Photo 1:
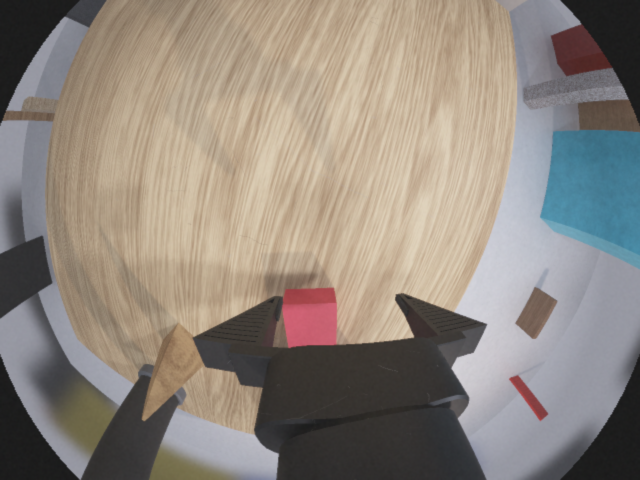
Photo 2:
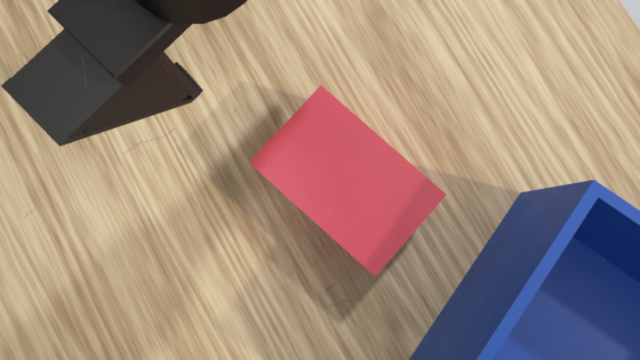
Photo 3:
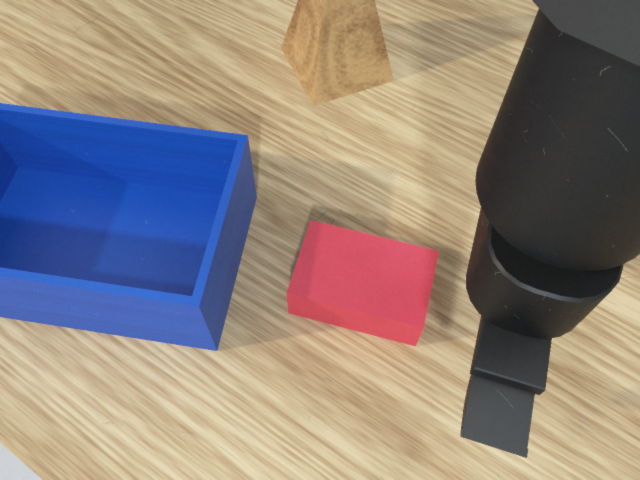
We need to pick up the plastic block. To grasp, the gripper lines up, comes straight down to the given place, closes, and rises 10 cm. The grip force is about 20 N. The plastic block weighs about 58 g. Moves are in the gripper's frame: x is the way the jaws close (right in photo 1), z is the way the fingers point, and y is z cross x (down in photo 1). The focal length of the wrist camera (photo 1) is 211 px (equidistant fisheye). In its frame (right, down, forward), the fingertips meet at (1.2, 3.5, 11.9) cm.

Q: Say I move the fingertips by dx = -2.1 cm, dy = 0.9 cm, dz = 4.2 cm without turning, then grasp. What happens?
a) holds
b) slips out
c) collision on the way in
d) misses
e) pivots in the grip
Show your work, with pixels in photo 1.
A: Open fingertips: (265, 280) and (350, 280)
Their height above the table: 1.1 cm
Way in: clear.
Between the pads: nothing. They close 1.0 cm to the side of it.
Answer: d

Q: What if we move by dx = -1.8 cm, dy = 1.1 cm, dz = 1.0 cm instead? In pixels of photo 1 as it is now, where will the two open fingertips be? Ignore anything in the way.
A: (259, 304) and (361, 304)

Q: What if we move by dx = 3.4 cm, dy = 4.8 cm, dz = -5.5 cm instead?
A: (346, 425) and (455, 401)

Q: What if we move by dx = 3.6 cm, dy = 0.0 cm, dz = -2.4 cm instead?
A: (350, 324) and (462, 311)
